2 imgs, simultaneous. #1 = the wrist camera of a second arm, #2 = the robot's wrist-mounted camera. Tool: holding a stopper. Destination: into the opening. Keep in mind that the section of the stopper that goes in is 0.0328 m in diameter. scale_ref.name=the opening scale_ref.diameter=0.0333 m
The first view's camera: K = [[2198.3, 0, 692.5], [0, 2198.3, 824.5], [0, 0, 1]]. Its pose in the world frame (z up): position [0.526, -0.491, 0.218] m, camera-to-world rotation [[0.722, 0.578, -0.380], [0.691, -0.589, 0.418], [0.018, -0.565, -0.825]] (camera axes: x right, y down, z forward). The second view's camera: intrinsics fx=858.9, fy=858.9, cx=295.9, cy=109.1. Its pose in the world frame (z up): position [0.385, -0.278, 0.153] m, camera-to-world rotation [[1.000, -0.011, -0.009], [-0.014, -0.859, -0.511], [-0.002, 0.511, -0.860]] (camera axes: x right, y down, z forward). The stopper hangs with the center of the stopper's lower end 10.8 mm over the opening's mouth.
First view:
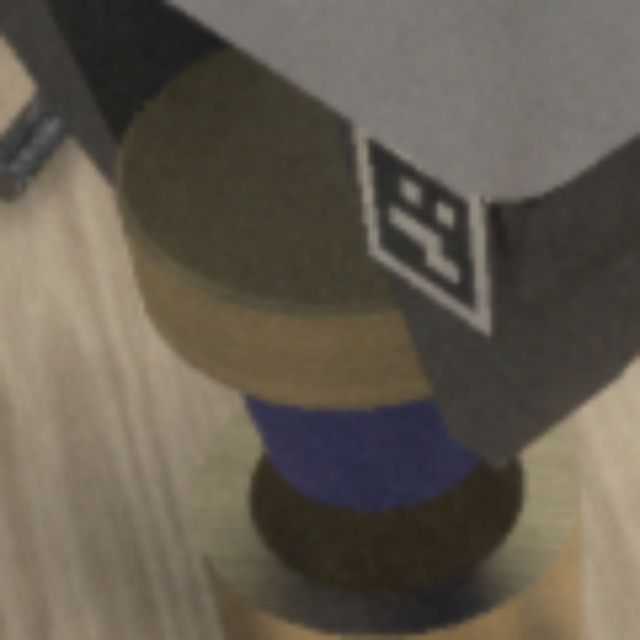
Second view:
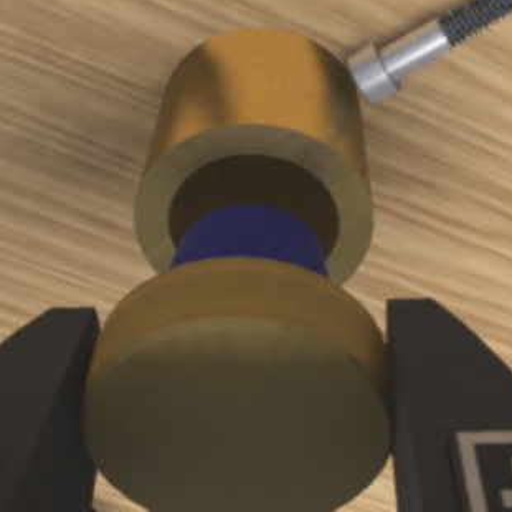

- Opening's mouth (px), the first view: [387, 488]
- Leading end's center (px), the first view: [378, 424]
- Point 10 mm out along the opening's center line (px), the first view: [379, 429]
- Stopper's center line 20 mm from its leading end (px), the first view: [359, 292]
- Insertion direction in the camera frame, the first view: [-0.02, 0.56, 0.83]
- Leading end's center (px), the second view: [250, 262]
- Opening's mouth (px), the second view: [253, 225]
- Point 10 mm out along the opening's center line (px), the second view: [251, 259]
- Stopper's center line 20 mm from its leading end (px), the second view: [244, 344]
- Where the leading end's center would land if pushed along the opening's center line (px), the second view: [253, 225]
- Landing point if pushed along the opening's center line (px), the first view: [387, 488]

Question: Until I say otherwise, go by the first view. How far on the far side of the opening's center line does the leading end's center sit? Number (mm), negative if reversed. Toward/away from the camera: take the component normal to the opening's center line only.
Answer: 0
